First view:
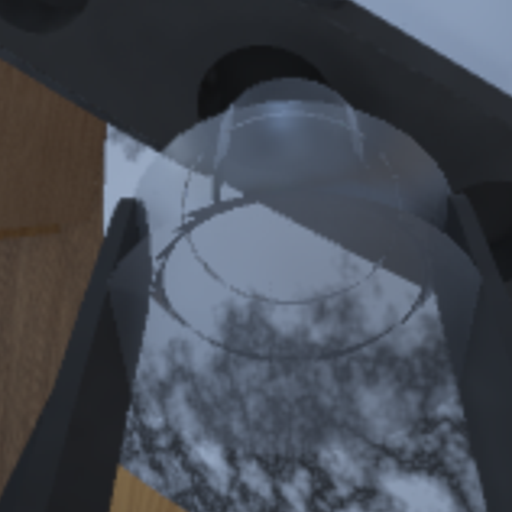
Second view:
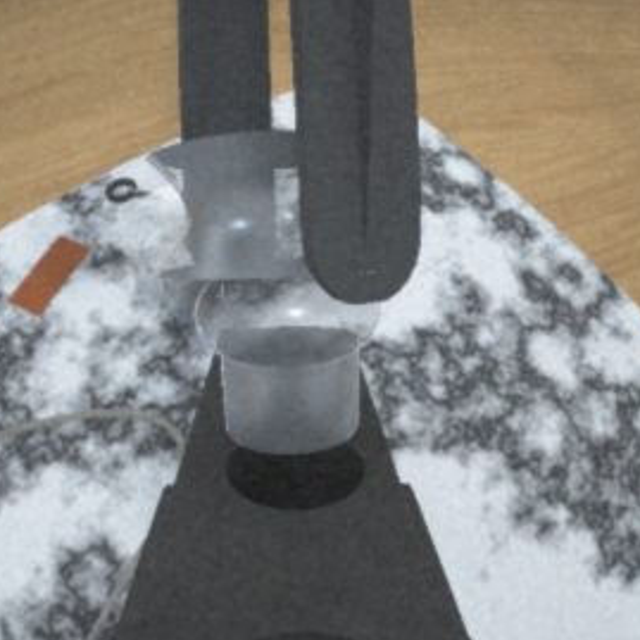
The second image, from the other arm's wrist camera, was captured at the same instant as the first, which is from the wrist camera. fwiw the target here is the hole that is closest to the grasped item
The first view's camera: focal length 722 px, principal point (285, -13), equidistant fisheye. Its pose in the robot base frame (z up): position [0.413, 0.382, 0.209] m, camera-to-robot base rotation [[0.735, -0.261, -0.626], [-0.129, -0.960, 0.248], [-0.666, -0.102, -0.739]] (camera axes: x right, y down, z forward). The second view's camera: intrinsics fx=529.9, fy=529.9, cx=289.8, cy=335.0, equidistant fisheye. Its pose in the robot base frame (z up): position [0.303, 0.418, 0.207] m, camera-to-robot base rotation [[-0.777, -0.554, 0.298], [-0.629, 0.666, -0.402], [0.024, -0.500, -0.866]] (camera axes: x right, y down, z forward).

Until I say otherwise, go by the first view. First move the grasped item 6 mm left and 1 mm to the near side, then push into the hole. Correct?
Not yet. Swing the grasped item's tail end 9 degrees left, pivoting on its leading end. Then make that move, and push it straight in.

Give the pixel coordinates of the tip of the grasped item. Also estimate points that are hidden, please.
(289, 137)

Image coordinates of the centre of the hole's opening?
(265, 110)

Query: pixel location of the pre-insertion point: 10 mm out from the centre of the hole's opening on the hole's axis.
(256, 135)

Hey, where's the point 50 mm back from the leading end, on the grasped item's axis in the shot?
(294, 330)

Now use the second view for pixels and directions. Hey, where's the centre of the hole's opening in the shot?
(295, 466)

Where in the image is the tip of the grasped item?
(292, 428)

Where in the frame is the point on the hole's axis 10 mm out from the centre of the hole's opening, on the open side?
(295, 422)

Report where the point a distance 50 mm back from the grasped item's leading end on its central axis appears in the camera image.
(281, 170)

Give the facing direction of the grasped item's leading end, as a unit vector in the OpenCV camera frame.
[0.04, 0.98, 0.20]

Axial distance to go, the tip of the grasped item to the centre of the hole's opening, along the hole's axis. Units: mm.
5 mm

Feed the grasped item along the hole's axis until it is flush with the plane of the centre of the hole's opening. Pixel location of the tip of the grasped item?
(292, 450)

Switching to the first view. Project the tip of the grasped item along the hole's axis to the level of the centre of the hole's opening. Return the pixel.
(293, 124)
